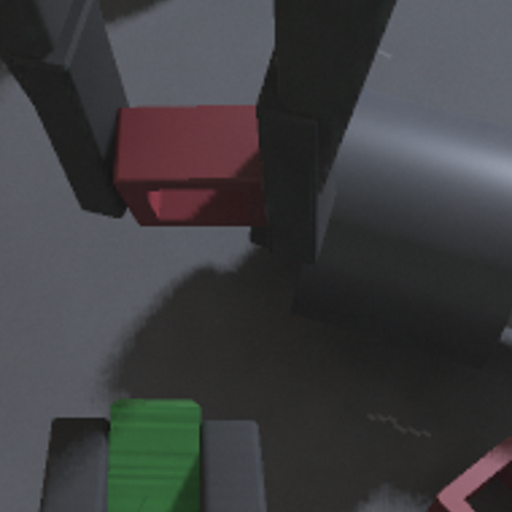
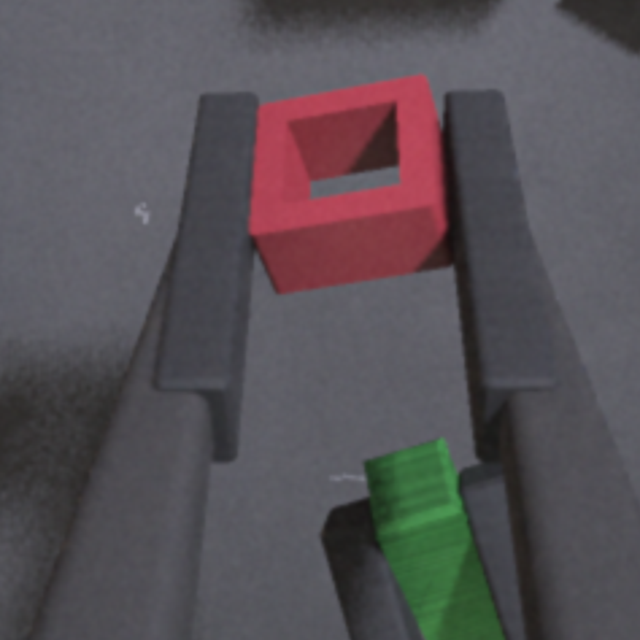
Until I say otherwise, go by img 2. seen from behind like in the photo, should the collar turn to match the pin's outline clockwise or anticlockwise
anticlockwise
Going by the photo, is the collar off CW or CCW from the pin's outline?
It's off 9° CW.
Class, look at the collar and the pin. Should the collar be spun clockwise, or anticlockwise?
anticlockwise
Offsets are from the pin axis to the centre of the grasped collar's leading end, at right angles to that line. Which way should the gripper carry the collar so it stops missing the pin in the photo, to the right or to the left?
It should carry it to the left.
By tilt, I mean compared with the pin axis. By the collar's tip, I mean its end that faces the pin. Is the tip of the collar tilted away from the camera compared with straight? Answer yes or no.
yes
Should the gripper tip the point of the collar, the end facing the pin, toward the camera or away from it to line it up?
Toward the camera
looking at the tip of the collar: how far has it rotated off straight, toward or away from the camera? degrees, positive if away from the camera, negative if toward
+3°
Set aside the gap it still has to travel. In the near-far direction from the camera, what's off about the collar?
It's too far from the camera.
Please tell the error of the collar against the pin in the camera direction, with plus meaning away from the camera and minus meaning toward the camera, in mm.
+11 mm
